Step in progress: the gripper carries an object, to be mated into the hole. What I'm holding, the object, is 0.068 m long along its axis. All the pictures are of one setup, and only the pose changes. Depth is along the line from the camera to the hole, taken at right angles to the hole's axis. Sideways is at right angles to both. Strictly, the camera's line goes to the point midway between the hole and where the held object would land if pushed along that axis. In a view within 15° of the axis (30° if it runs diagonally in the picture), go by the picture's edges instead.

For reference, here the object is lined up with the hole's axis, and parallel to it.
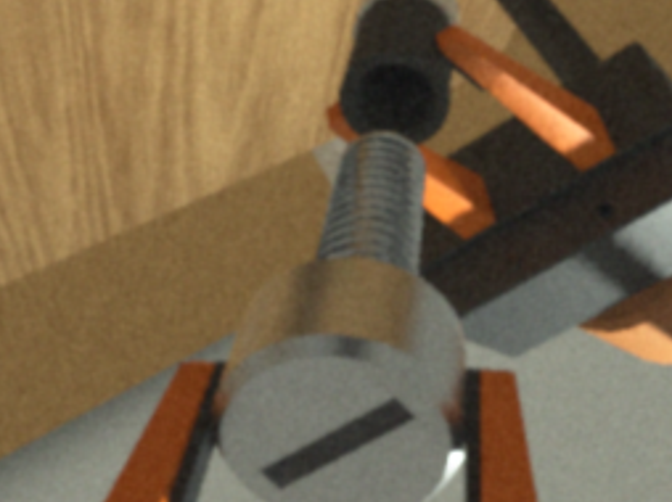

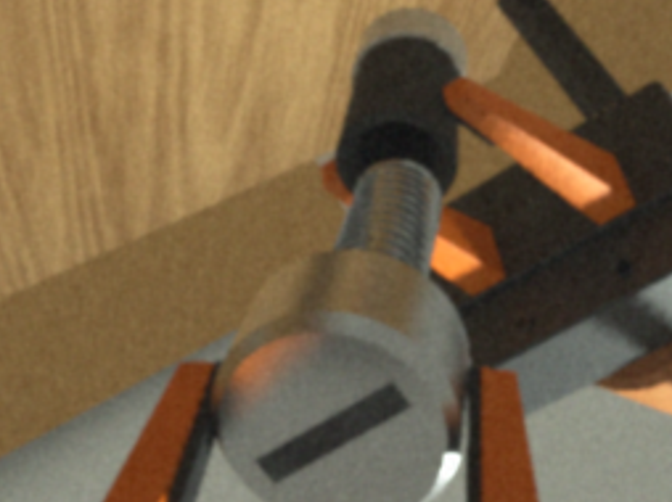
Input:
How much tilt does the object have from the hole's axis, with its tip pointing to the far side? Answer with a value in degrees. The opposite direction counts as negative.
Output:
+8

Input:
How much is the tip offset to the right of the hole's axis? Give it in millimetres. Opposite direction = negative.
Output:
+1.9

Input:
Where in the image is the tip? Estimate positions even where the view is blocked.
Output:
[399, 197]

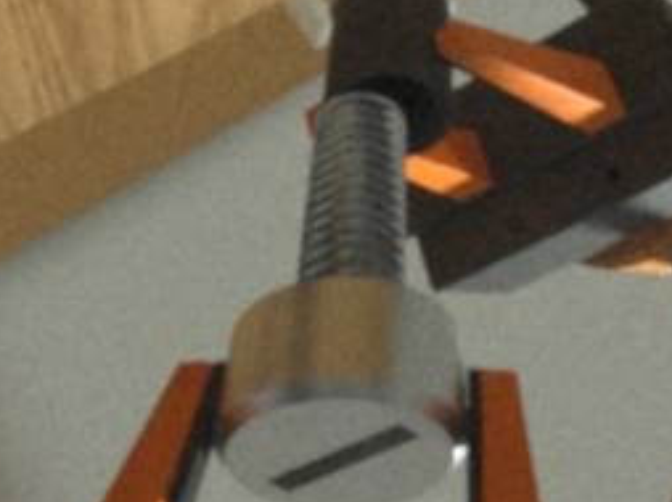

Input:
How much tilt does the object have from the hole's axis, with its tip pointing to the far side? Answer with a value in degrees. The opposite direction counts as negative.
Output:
0

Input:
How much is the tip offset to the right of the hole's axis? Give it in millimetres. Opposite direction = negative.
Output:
-5.8

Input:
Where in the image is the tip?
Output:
[360, 122]

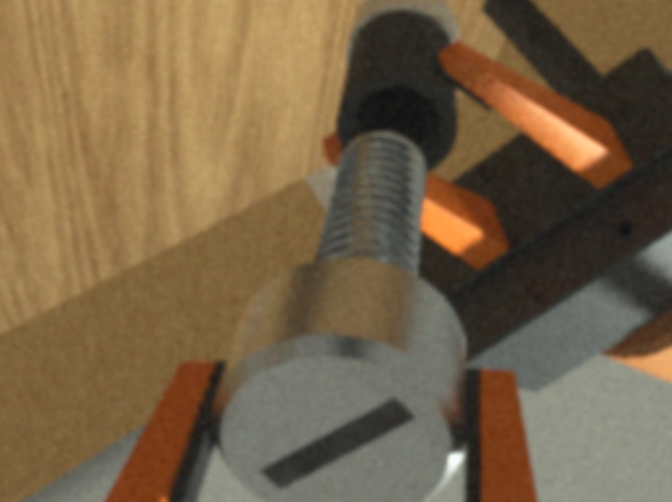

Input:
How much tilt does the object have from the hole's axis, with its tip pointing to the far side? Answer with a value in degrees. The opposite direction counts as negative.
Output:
-1

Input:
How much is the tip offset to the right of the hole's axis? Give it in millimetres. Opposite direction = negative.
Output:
-2.3

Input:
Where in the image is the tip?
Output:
[383, 167]

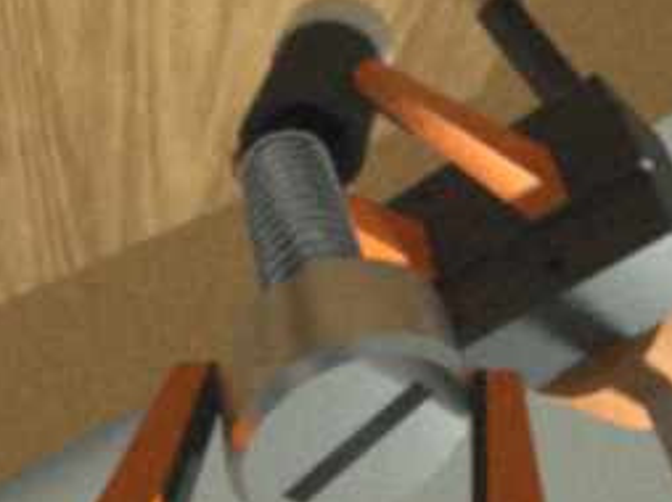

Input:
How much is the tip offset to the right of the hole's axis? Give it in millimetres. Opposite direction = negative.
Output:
-2.2

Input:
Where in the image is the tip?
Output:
[284, 165]

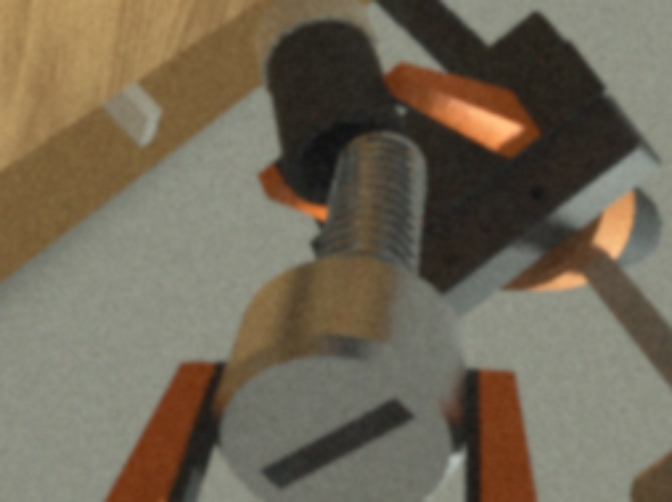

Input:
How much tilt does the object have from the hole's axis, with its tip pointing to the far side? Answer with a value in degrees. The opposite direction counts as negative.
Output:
+12

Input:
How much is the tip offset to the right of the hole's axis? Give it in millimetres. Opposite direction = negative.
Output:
+6.9

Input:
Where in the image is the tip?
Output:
[383, 167]

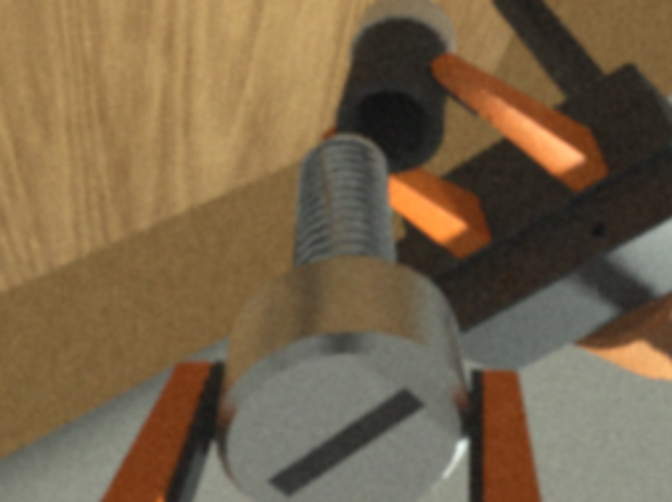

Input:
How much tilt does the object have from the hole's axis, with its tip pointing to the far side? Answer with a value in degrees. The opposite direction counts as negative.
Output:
+2

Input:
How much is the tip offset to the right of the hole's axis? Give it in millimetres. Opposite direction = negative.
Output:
-8.6

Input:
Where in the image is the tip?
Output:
[343, 170]

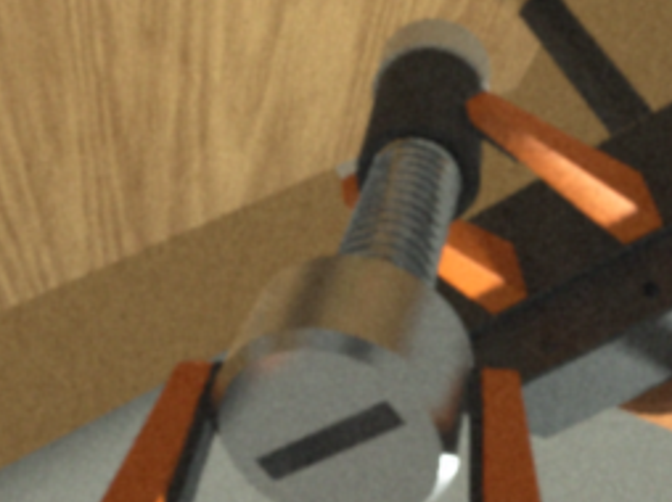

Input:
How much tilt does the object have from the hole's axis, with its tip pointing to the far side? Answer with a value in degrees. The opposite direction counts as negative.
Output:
0

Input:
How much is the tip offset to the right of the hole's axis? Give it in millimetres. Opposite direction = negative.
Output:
-0.3

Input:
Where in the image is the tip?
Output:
[417, 174]
